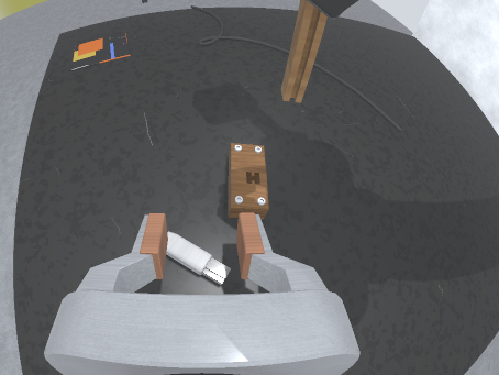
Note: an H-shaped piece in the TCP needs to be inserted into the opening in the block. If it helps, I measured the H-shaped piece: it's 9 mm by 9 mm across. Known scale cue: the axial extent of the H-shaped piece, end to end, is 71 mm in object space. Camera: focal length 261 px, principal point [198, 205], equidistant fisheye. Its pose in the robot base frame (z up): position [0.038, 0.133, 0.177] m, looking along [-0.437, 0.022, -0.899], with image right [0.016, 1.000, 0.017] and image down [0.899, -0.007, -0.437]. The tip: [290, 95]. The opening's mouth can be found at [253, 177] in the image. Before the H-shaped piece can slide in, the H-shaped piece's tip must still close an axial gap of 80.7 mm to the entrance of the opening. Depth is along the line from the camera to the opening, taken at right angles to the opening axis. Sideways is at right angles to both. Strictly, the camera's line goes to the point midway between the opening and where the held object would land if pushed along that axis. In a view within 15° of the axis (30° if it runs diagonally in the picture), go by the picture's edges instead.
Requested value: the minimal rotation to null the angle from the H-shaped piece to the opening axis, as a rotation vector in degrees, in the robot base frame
[-3, -1, 0]
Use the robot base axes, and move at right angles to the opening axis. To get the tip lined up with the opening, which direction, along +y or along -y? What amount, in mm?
3.5 mm -y
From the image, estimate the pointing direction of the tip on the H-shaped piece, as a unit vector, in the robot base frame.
[-0.02, 0.06, -1.00]
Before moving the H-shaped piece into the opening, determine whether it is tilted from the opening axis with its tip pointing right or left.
right
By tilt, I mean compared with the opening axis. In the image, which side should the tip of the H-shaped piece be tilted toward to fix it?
Left
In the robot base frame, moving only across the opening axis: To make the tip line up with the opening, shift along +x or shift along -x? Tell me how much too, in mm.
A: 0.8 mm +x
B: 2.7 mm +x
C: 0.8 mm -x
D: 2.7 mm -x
D
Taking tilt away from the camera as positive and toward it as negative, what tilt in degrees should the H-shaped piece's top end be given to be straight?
+2.4°
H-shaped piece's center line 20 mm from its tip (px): [300, 63]
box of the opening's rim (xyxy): [246, 171, 260, 184]
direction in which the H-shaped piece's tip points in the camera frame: [0.04, 0.42, 0.91]
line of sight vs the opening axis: 34.4°
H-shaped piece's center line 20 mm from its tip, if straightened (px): [302, 62]
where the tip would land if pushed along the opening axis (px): [258, 180]
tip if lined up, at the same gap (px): [282, 91]
